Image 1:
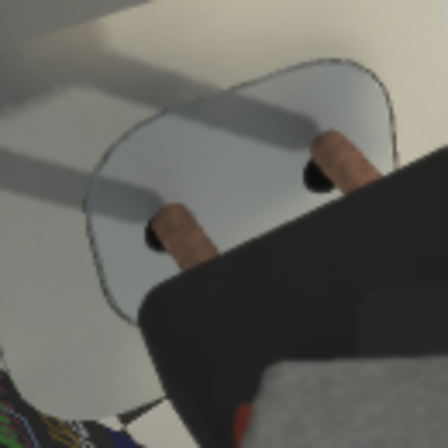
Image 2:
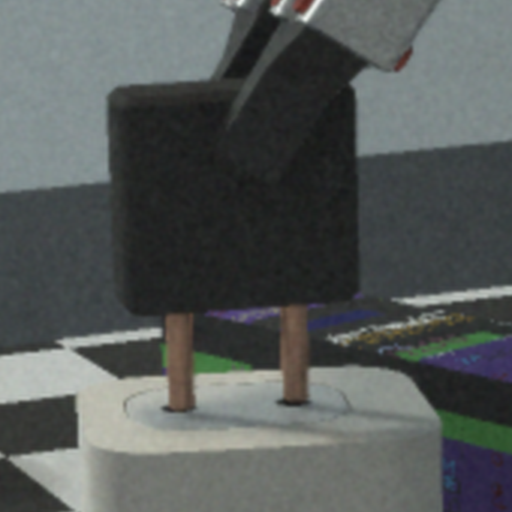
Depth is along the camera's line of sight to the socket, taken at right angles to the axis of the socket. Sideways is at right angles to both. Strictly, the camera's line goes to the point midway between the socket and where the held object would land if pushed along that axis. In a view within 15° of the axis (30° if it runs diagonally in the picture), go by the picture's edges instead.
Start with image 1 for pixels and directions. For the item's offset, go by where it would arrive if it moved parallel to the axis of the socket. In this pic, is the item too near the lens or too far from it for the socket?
Too near
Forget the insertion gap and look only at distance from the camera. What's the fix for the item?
Move it away from the camera.
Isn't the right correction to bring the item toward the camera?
No
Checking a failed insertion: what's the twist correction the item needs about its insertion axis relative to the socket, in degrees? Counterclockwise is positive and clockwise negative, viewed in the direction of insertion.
-5°
